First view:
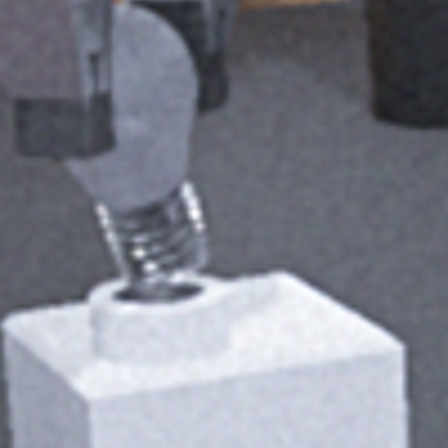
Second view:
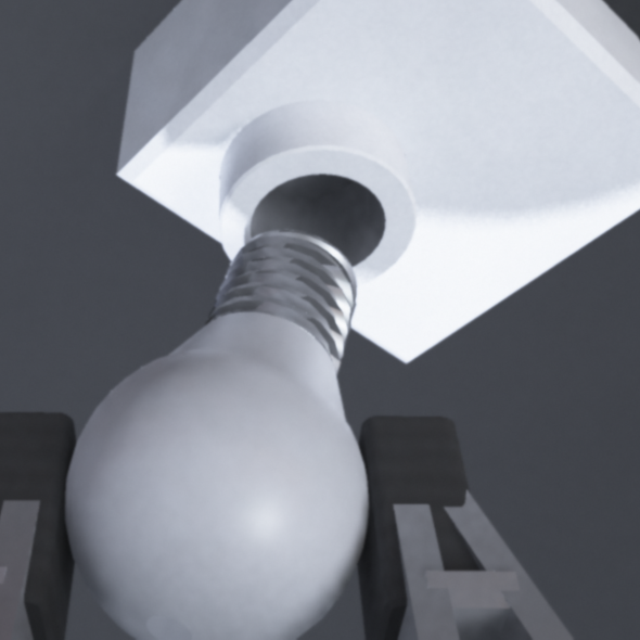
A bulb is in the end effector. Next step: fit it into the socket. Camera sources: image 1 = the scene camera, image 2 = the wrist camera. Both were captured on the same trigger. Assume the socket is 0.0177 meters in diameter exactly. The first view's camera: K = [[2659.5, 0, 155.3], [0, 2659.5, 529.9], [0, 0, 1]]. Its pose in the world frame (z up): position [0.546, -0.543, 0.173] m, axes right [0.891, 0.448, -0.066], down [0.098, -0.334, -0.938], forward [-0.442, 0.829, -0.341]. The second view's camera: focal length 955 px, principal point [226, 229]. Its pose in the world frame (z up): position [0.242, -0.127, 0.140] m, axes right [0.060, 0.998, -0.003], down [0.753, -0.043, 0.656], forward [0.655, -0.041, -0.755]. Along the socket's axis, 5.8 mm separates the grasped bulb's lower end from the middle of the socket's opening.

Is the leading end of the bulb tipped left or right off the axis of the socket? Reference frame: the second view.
right

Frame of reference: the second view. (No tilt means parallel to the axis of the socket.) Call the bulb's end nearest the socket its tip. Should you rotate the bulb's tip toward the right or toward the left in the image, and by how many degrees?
Toward the left, 15°

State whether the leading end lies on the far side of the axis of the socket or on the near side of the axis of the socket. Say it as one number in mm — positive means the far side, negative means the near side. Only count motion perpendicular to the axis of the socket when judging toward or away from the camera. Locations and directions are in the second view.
3.5

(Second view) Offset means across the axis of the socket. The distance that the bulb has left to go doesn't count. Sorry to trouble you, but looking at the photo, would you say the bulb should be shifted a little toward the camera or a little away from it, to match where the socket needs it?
toward

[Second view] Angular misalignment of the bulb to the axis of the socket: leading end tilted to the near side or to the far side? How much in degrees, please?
far side, 7°
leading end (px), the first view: [166, 268]
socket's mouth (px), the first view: [158, 293]
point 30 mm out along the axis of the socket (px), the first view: [147, 132]
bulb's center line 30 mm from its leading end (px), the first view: [120, 120]
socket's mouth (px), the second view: [317, 227]
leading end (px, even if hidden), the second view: [295, 279]
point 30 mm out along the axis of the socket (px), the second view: [337, 410]
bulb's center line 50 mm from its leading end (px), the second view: [171, 623]
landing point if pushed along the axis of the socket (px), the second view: [293, 249]
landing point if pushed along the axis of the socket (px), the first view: [168, 298]
